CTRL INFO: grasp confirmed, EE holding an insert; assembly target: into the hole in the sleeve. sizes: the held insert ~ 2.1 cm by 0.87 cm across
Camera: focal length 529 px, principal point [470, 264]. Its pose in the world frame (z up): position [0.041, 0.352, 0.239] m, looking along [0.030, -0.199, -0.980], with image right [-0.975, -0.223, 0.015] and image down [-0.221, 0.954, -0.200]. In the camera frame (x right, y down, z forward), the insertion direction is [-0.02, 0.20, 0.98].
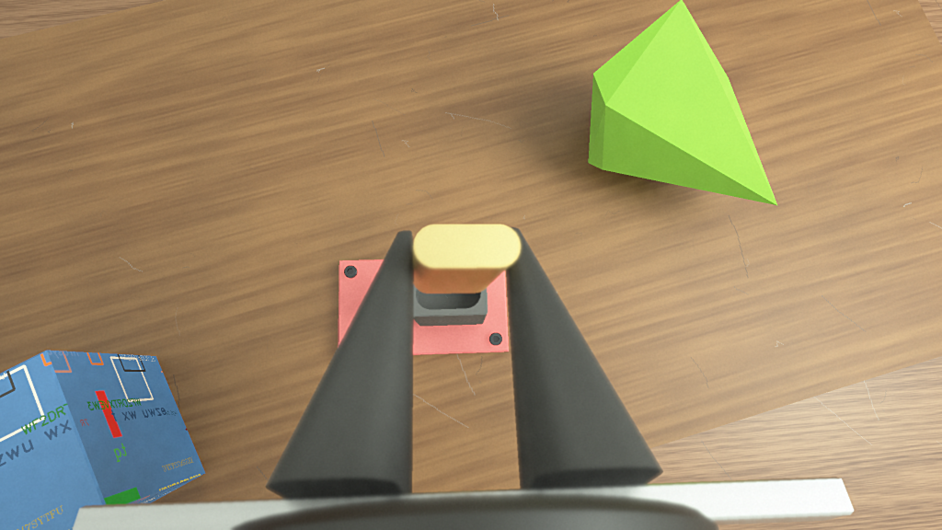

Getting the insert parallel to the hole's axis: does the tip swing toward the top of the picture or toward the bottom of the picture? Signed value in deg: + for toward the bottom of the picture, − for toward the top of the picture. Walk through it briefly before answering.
Tip at [451, 277]
30 mm back along its center line: [462, 255]
If it were straight, that would be at [448, 252]
The difference has a component of 2.7 px toward the bottom of the picture
At about 4.58 px/mm, that's 2.7 / 4.58 = 0.6 mm
Its top leans asin(0.6 / 30) = 1° that way, so its tip points toward the top of the picture
Answer: +1

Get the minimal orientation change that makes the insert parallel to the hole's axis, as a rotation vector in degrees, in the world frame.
[0, 6, 0]

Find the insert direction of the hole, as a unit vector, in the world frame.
[0.00, 0.00, -1.00]

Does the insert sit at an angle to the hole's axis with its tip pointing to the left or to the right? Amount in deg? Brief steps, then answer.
Tip at [451, 277]
30 mm back along its center line: [462, 255]
If it were straight, that would be at [448, 252]
The difference has a component of 14.1 px to the right
At about 4.69 px/mm, that's 14.1 / 4.69 = 3.0 mm
Its top leans asin(3.0 / 30) = 6° that way, so its tip points to the left
Answer: Left, 6 degrees

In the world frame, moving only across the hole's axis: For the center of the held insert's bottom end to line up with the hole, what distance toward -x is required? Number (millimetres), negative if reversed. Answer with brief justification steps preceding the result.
Move to the right ≈ -2.3 mm, along [-0.97, -0.22, 0.00]
Move toward the bottom of the picture ≈ -3.4 mm, along [-0.22, 0.97, 0.00]
x: -2.3 × -0.97 + -3.4 × -0.22 = 3.0 mm
Answer: -3.0

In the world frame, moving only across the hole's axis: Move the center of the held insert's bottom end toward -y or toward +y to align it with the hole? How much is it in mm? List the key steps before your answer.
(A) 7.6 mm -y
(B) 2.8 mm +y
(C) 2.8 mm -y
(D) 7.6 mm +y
Move to the right ≈ -2.3 mm, along [-0.97, -0.22, 0.00]
Move toward the bottom of the picture ≈ -3.4 mm, along [-0.22, 0.97, 0.00]
y: -2.3 × -0.22 + -3.4 × 0.97 = -2.8 mm
Answer: C

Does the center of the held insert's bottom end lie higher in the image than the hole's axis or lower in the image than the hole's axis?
Lower

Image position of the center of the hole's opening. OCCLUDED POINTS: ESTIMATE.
[448, 293]

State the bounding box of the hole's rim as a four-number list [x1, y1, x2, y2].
[415, 277, 480, 309]

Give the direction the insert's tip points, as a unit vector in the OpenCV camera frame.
[-0.11, 0.18, 0.98]

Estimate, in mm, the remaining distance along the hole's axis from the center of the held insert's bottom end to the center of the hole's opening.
Hard to tell from nearly end-on: roughly 46 to 67 mm. A look from the side would help.

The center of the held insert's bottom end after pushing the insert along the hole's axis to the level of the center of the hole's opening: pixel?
[454, 302]
